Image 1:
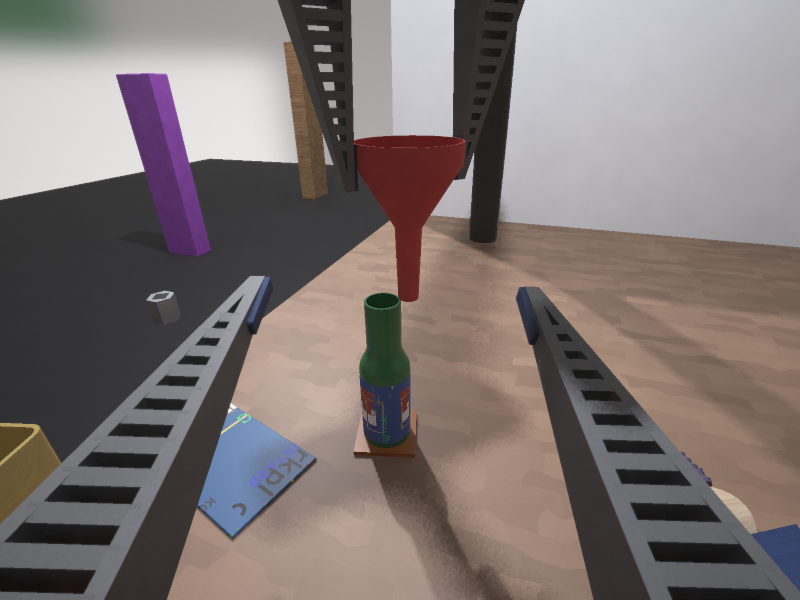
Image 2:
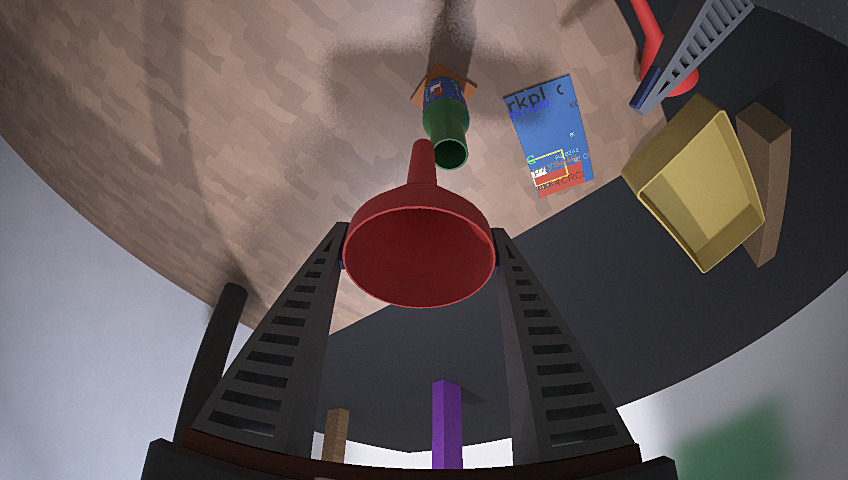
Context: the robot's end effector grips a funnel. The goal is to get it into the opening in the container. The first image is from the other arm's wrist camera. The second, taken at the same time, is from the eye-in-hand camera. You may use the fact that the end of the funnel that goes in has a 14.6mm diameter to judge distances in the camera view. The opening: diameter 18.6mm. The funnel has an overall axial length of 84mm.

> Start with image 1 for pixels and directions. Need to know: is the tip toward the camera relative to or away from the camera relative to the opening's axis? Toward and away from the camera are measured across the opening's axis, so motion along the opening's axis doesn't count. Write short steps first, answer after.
Image 1: tip at (408, 297), opening at (382, 300)
Image 2: tip at (423, 147), opening at (449, 154)
Let g be the gap along the axis, d the offset away from image 1's camera, and s the offset to the right in image 1
s ≈ 14.9 mm
In image 1 it looks 1.3 mm out along the axis: 0.88 g + 0.47 d - 0.02 s = 1.3
In image 2 it looks -13.8 mm across the axis (right is positive): -0.56 d - 0.83 s = -13.8
Solving: g = 0.4 mm, d = 2.6 mm
Final answer: Away
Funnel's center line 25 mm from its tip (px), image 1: (408, 256)
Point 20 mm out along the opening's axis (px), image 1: (381, 268)
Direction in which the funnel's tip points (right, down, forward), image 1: [0.01, 0.88, 0.47]
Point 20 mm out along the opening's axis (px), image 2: (451, 174)
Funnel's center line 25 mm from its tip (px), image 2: (422, 172)
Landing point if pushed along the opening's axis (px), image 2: (423, 147)
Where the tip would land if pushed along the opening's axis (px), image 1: (408, 297)

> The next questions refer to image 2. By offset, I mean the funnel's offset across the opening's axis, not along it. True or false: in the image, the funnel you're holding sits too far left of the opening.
True

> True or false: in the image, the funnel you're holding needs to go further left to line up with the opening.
False
